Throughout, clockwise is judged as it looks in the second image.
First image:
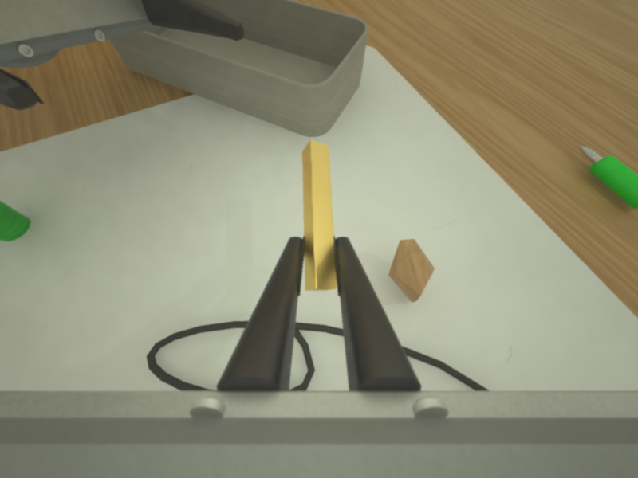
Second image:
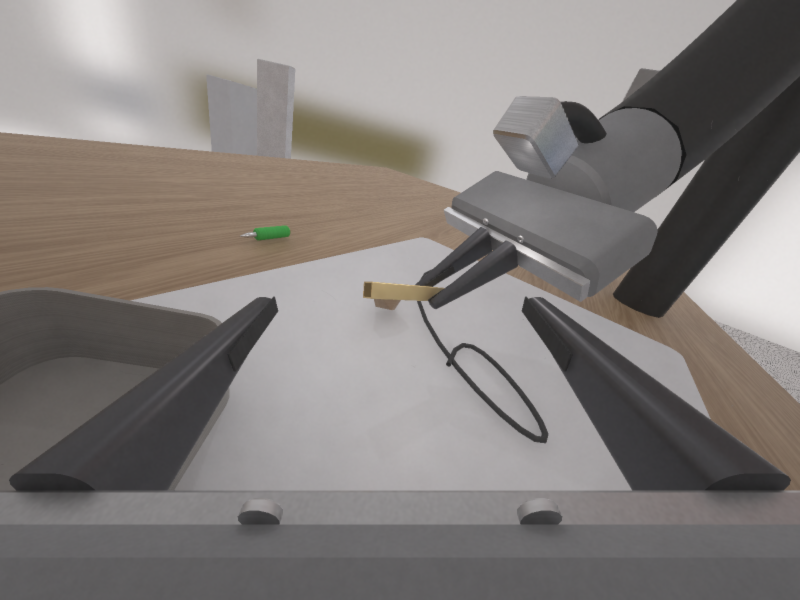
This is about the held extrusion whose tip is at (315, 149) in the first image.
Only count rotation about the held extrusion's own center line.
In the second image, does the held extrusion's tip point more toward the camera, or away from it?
Toward

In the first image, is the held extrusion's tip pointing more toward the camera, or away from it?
Away

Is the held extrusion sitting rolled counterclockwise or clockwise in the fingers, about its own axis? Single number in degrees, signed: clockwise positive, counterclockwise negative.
-28.4

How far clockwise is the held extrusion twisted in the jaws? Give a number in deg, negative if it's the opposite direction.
-28.4
